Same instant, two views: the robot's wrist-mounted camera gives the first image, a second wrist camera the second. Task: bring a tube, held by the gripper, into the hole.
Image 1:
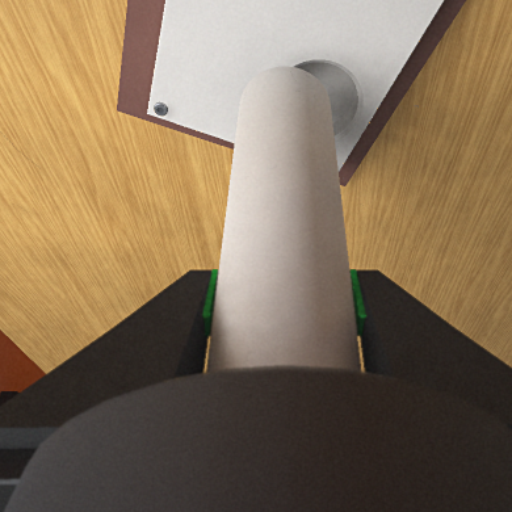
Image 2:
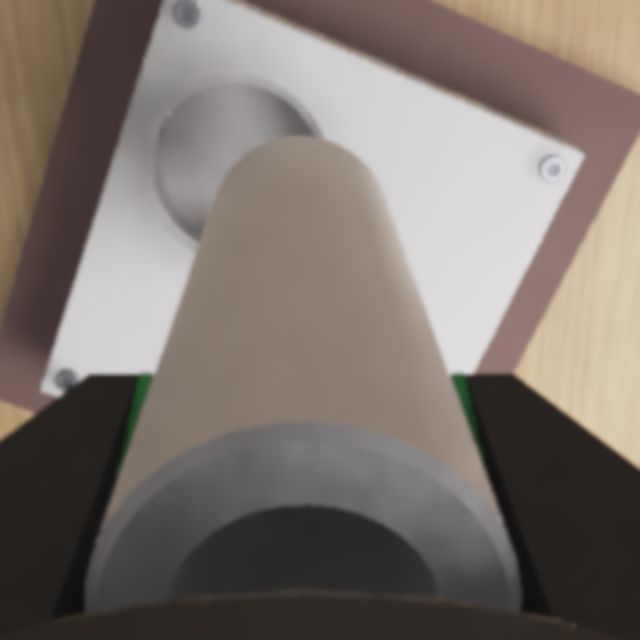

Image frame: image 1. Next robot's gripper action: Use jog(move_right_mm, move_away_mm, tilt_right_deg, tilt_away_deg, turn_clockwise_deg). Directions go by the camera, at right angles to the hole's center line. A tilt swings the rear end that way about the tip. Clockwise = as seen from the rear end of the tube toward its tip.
jog(13.7, 8.8, 0, 0, 0)
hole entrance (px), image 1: (316,106)
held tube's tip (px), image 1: (285,112)
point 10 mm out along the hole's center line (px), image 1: (317,119)
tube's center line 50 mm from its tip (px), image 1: (284,192)
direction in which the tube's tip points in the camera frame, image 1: [-0.01, -0.79, 0.61]
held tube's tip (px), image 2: (300,227)
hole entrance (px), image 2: (236,172)
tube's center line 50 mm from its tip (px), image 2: (301,305)
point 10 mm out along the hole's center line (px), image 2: (233,182)
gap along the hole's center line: 1.77 cm
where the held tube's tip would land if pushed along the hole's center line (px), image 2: (300,207)
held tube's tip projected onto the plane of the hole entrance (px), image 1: (285,89)
